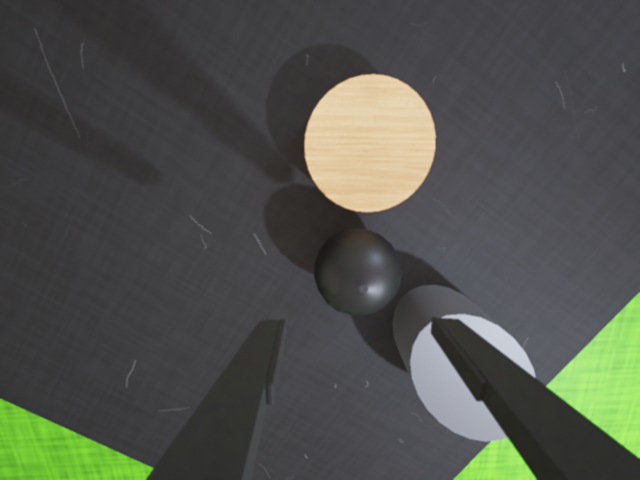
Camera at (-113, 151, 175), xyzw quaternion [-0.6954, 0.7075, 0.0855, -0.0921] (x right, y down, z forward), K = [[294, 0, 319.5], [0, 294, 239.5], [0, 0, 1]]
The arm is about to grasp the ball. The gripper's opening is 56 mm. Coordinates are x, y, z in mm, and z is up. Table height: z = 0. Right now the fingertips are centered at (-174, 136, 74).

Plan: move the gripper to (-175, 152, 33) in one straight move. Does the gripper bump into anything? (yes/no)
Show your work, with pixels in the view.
Path of the gripper's tip: (358, 325) to (317, 285)
Height above the table: 74 mm to 33 mm
After 32 mm, a finger hits the ball at (384, 287).
Answer: yes
